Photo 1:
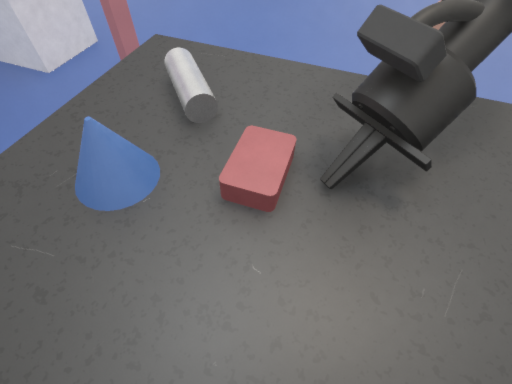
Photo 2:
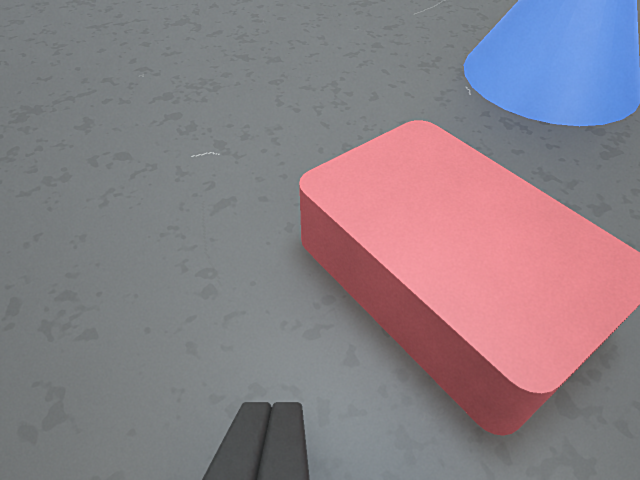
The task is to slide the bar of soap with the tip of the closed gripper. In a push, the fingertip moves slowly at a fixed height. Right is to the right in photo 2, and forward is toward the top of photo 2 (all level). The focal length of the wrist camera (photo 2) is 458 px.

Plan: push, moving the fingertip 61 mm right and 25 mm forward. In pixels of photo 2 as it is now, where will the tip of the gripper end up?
(513, 322)

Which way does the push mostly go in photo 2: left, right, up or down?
right

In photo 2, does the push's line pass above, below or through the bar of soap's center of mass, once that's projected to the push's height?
Below it

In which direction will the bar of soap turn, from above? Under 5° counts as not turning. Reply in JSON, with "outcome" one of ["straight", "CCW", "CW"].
{"outcome": "CCW"}
